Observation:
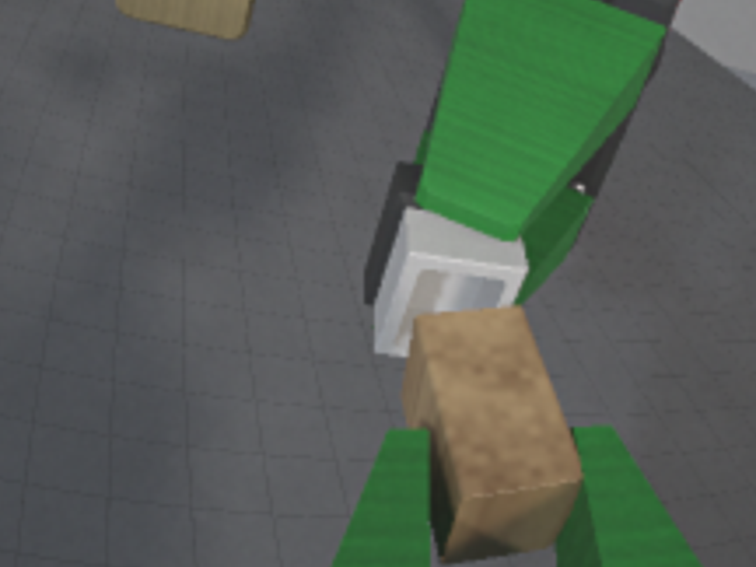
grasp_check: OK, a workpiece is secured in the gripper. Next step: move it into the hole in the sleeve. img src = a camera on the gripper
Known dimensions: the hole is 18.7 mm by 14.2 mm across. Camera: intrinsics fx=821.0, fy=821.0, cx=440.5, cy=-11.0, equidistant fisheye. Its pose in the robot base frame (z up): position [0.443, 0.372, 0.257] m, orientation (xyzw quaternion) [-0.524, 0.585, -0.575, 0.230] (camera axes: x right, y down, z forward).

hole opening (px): (448, 315)
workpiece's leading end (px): (459, 354)
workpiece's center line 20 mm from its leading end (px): (500, 491)
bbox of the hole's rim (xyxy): [392, 267, 508, 357]
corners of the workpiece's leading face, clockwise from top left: (414, 313), (524, 304), (498, 389), (399, 399)
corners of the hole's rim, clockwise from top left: (420, 267), (508, 280), (474, 357), (392, 346)
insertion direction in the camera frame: [-0.07, -0.39, 0.92]
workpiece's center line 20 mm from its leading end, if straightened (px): (475, 487)
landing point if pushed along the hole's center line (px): (444, 228)
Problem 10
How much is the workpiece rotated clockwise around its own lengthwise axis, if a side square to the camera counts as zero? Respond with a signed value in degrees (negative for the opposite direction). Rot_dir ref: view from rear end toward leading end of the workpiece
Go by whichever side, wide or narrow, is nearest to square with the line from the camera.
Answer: +18
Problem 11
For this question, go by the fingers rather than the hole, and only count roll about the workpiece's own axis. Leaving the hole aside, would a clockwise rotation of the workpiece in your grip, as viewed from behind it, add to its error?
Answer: Yes
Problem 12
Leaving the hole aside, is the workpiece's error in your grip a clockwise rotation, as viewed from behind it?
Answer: Yes
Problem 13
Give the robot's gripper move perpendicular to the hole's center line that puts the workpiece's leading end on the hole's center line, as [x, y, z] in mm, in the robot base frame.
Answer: [0.2, -7.4, -17.1]
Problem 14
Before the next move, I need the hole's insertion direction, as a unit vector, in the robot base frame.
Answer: [0.96, -0.25, 0.12]
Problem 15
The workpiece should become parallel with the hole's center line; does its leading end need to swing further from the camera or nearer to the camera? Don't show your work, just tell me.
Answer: further
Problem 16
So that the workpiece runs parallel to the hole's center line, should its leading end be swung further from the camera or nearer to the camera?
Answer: further
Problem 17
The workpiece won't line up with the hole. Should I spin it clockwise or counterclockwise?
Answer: Spin it 9° clockwise.
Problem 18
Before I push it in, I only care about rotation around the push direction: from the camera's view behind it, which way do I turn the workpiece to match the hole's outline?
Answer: Clockwise
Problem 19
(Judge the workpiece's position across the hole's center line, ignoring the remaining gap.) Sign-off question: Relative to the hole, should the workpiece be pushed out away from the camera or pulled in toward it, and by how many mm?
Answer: Out away from the camera, 19 mm
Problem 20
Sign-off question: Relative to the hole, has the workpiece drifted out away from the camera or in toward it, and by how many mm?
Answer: In toward the camera, 19 mm
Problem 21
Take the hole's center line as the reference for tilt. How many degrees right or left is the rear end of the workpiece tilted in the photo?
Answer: 8° right.
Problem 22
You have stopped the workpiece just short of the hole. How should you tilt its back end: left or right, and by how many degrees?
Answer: Left, 8°
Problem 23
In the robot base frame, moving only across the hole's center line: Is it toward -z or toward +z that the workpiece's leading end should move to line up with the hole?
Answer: -z
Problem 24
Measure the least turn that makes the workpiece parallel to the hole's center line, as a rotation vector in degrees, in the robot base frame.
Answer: [2, 2, -9]
